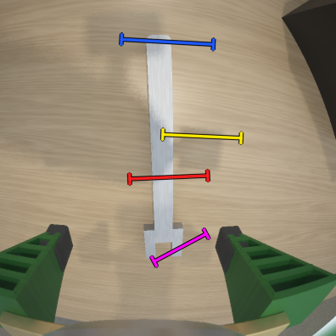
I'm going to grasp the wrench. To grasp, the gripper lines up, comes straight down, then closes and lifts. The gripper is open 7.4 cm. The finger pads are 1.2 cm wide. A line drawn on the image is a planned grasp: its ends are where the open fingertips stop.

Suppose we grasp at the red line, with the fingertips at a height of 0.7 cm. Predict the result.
It's held firmly, and lifts cleanly.
